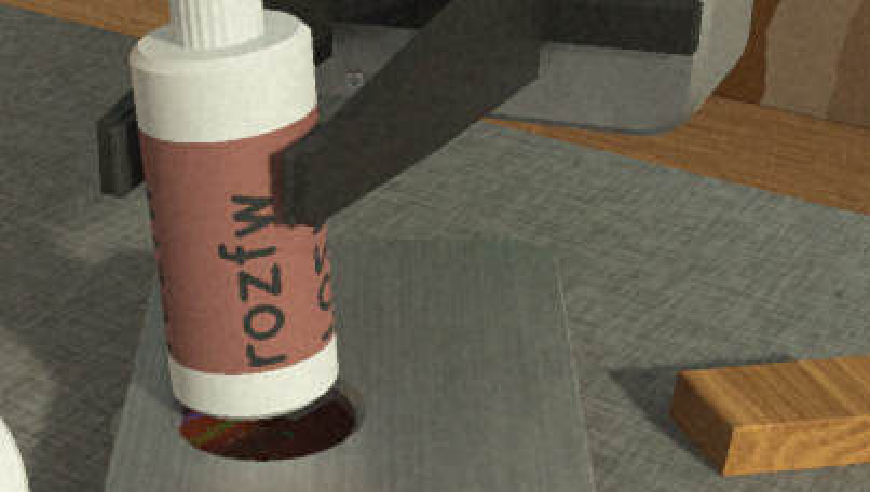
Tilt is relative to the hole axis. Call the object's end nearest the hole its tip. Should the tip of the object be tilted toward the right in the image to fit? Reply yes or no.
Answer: no
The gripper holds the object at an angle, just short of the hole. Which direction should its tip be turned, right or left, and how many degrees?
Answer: Left, 4 degrees
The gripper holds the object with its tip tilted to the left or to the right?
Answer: The tip is tilted to the right.
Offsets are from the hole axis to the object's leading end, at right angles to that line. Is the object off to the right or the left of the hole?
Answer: It's off to the left.
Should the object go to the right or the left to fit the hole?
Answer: It should go to the right.
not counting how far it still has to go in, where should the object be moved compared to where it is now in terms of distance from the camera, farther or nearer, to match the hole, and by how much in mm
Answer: nearer, 5.6 mm
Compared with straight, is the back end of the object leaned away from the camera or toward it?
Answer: Away from the camera
